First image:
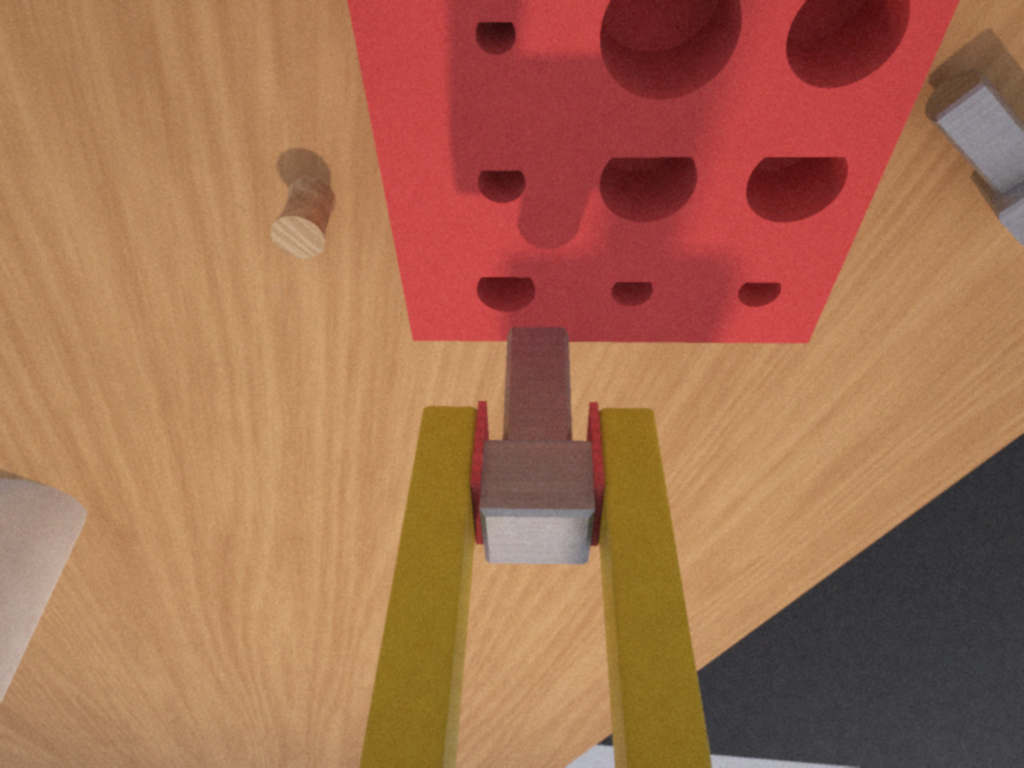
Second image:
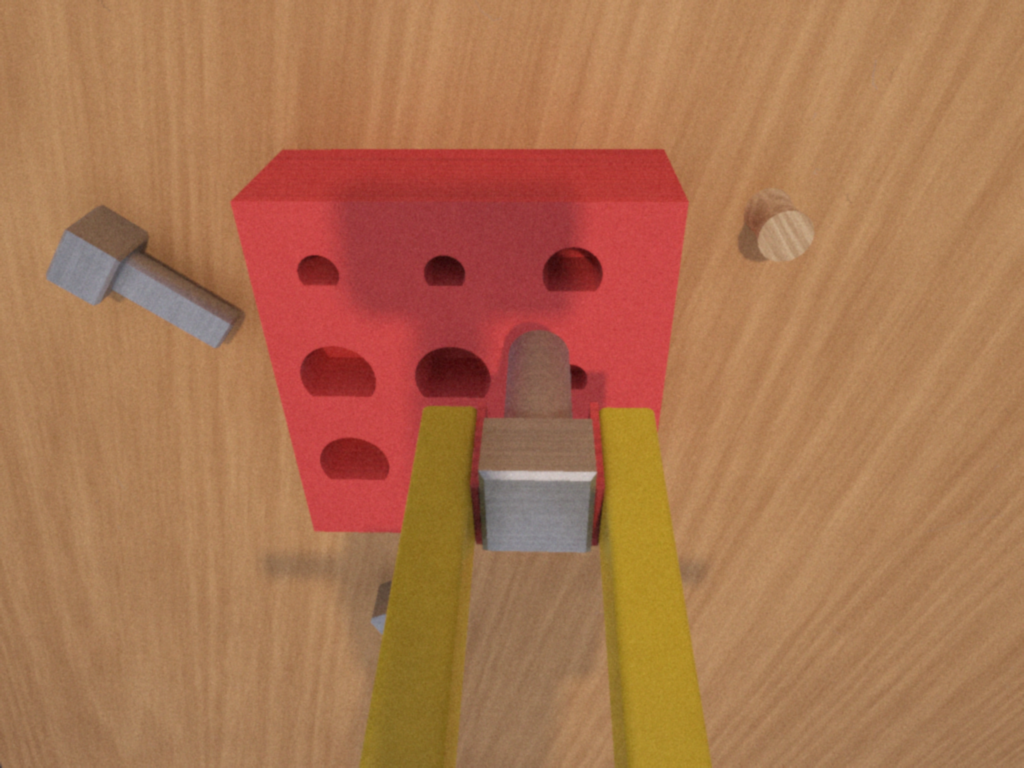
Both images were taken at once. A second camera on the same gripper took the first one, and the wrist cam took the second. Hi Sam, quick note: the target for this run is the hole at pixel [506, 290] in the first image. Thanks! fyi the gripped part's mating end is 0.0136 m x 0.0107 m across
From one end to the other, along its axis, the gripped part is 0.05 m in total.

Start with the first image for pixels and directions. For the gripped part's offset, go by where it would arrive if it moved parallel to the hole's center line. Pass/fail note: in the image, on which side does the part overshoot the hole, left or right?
Right
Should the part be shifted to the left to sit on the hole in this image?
Yes
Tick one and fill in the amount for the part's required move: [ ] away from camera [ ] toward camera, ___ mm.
Away from camera, 8 mm
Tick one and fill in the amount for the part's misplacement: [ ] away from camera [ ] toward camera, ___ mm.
Toward camera, 8 mm
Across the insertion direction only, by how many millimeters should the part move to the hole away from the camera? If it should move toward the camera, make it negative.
+8 mm
